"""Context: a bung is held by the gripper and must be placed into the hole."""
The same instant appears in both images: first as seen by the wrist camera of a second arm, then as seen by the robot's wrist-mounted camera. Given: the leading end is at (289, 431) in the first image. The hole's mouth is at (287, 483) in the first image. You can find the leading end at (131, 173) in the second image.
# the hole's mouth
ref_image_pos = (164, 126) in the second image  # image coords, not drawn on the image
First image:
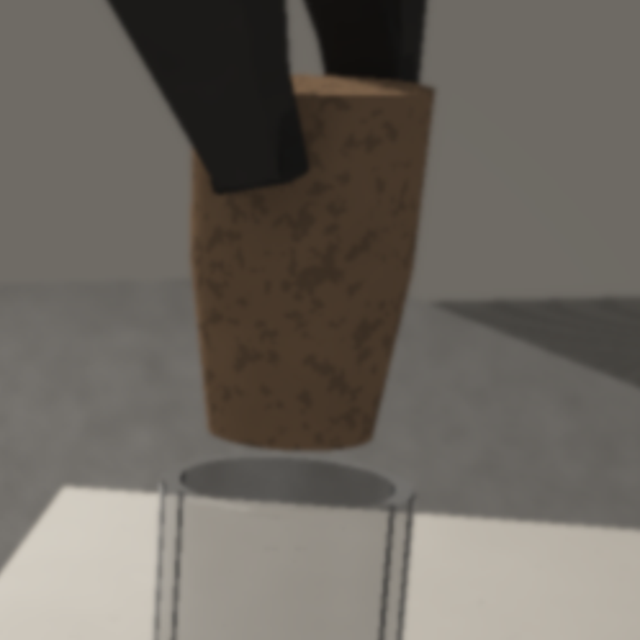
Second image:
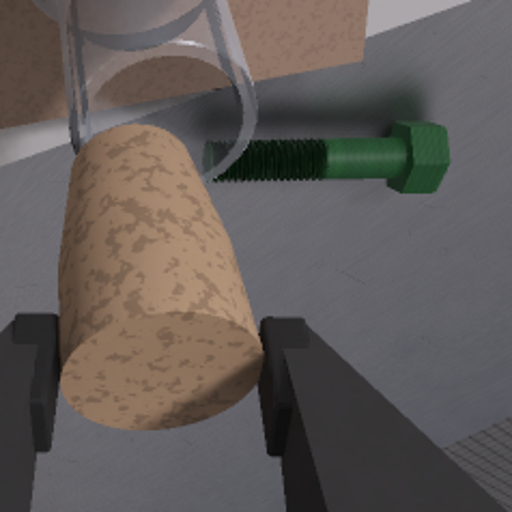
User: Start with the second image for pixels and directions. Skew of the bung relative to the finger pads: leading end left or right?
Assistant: left
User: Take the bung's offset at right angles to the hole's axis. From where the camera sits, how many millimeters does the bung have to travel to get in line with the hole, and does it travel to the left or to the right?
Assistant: 7.5 mm, to the right
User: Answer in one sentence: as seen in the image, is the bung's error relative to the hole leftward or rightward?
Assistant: Its error is leftward.
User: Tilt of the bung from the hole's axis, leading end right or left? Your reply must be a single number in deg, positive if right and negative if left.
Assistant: 0
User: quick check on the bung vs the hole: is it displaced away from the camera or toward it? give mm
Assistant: away from the camera, 1.7 mm
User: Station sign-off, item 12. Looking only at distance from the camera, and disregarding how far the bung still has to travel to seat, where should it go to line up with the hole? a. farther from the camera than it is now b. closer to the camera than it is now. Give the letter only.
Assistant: b
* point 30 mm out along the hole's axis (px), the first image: (301, 266)
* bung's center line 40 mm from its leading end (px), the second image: (158, 348)
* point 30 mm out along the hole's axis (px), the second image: (187, 242)
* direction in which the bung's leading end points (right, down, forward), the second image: [-0.10, -0.81, 0.58]
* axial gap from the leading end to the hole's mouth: 0.0090 m
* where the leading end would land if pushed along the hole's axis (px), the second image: (126, 141)
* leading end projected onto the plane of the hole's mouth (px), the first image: (285, 496)
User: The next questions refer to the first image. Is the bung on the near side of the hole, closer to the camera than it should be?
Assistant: Yes
